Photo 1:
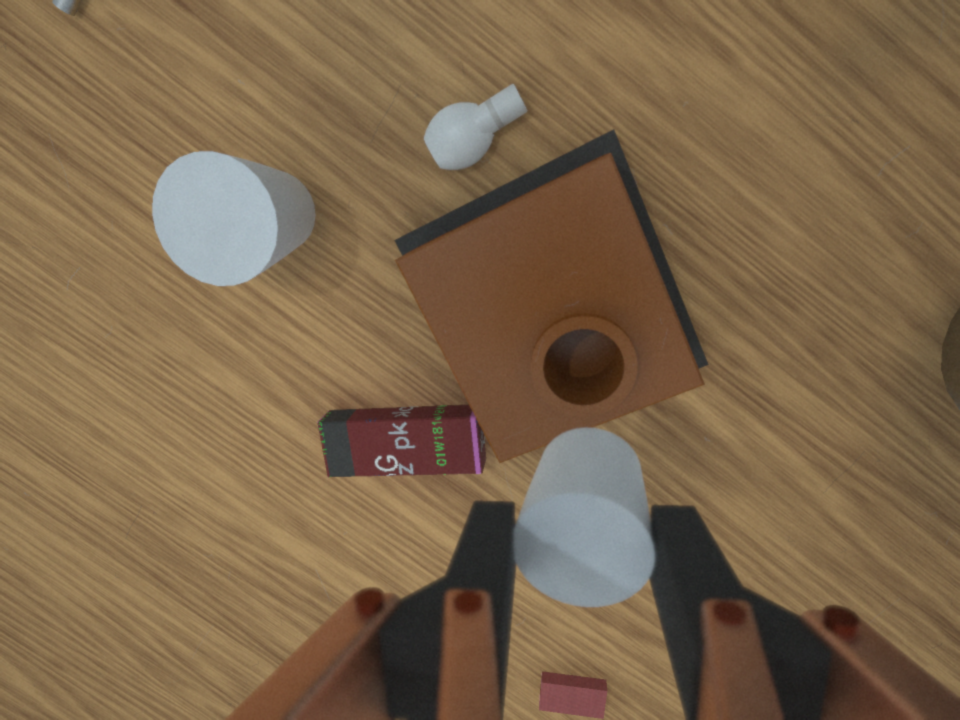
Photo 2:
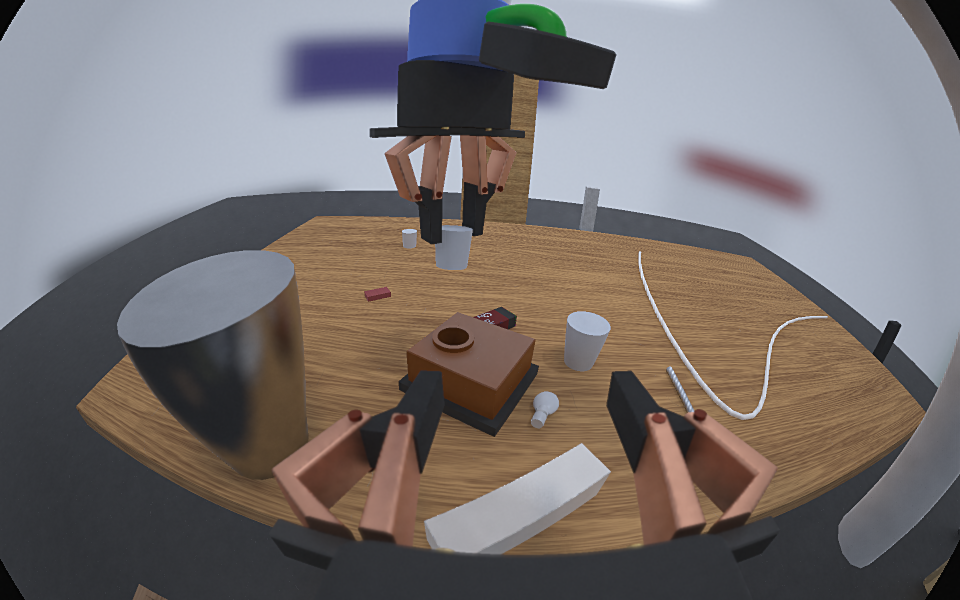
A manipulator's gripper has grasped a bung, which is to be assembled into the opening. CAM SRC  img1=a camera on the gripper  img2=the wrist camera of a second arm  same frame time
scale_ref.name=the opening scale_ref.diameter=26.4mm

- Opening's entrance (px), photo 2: (453,336)
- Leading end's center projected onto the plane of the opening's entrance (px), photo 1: (581,385)
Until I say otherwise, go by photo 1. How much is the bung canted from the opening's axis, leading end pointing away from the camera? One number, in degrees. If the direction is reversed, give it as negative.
-4.8
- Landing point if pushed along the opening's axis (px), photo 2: (449,332)
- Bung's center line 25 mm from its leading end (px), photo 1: (582,539)
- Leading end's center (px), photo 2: (451,265)
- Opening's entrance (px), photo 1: (583,367)
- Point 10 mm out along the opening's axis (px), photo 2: (453,326)
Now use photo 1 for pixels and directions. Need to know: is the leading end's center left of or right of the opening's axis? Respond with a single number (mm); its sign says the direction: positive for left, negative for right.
1.1
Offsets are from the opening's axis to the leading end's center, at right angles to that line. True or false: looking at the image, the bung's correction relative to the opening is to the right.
True
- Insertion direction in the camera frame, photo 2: [-0.06, 0.88, 0.47]
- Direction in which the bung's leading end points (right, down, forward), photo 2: [-0.08, 0.93, 0.35]
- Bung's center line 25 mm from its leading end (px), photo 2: (453,233)
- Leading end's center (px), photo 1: (589,471)
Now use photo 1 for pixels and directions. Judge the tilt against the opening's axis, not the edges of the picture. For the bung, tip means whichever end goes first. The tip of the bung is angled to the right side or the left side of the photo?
It is angled to the right side.
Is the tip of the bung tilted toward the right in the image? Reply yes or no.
yes
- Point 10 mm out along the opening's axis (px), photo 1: (584,377)
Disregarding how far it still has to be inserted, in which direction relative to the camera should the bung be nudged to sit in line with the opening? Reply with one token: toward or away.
toward
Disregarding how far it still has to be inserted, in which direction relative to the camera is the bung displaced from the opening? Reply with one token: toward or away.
away
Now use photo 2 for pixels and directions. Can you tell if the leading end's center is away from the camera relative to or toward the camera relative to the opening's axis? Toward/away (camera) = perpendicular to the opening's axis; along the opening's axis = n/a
Away
